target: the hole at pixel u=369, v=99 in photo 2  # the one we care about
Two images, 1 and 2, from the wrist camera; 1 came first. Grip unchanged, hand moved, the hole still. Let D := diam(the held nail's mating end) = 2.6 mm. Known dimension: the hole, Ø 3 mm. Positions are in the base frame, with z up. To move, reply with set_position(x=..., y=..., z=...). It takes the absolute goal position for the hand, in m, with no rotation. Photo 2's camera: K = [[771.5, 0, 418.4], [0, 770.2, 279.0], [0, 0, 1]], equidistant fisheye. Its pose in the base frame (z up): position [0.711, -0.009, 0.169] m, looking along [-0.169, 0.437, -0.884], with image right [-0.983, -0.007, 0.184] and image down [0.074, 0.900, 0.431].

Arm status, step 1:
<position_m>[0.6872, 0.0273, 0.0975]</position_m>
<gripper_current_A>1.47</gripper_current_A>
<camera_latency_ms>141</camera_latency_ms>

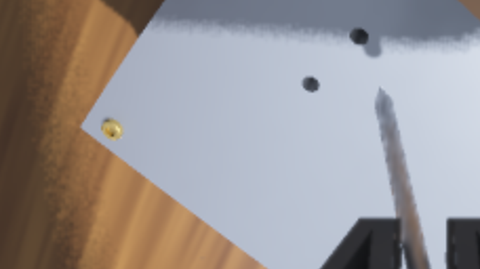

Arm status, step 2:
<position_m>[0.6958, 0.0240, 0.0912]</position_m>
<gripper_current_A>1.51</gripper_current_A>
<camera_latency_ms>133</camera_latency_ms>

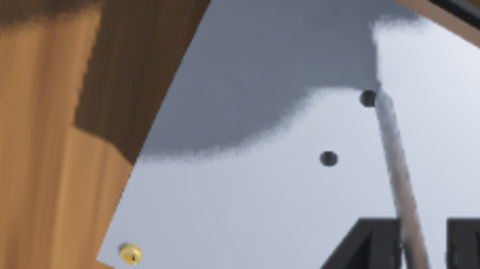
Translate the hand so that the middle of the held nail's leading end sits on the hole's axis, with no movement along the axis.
set_position(x=0.6973, y=0.0258, z=0.0903)
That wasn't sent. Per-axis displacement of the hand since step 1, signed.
[0.0086, -0.0033, -0.0063]
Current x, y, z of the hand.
[0.6958, 0.0240, 0.0912]
